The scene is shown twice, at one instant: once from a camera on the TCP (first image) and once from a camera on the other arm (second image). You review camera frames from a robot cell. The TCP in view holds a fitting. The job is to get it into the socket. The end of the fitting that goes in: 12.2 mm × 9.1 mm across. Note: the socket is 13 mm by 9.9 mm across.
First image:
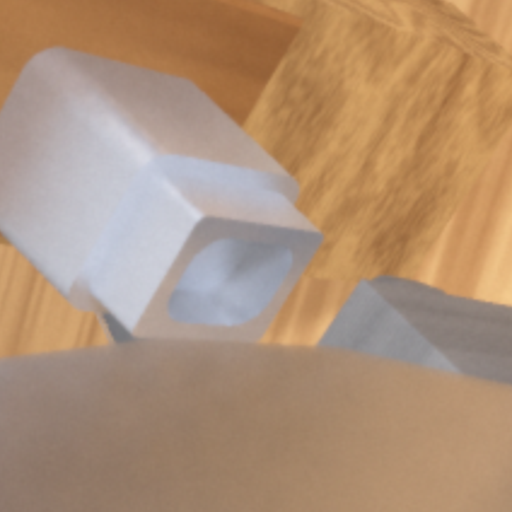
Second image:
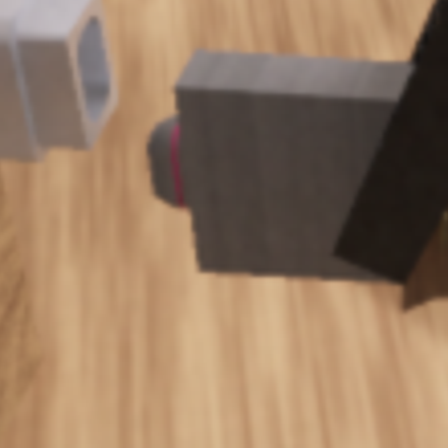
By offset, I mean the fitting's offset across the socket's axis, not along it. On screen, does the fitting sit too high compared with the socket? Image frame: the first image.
Yes
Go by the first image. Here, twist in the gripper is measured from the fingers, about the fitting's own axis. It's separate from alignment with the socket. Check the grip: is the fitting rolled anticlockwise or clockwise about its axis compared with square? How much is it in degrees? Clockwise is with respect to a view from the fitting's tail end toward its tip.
0°
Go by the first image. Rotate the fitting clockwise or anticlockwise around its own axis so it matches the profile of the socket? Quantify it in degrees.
Anticlockwise, 3°
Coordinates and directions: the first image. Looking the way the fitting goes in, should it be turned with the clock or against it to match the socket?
Against it
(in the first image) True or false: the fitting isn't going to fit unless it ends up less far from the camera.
True
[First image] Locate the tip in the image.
(382, 305)
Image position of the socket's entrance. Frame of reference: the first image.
(231, 283)
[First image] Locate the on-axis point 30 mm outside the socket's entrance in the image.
(440, 488)
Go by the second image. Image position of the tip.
(157, 160)
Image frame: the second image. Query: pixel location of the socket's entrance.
(94, 69)
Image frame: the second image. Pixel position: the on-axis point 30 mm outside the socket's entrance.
(324, 83)
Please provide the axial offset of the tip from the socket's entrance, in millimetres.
5.4 mm
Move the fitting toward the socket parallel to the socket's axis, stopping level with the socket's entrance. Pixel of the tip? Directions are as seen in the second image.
(117, 157)
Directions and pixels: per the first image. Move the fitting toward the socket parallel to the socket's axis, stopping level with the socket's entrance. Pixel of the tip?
(348, 272)
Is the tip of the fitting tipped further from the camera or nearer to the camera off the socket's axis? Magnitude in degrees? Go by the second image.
0°
